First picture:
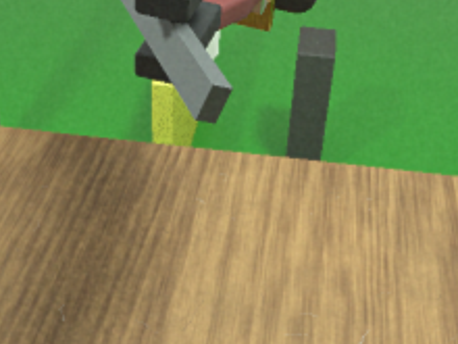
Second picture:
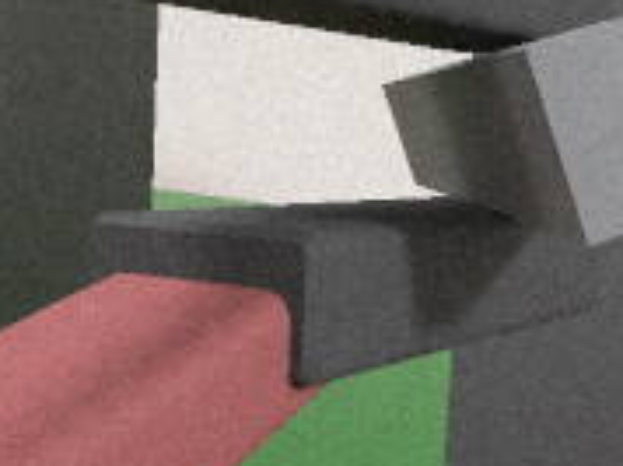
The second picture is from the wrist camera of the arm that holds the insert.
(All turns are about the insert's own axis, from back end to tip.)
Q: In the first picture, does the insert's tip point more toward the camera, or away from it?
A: Toward
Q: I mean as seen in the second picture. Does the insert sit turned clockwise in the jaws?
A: No
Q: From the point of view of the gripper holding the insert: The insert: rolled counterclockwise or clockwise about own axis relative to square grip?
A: Counterclockwise
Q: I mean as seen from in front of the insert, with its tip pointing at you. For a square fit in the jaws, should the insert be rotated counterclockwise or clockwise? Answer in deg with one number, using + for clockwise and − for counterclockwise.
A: -21.4
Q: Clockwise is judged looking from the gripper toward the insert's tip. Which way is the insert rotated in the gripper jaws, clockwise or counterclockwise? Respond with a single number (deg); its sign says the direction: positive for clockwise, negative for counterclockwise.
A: -21.4
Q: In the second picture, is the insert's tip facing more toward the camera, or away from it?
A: Away
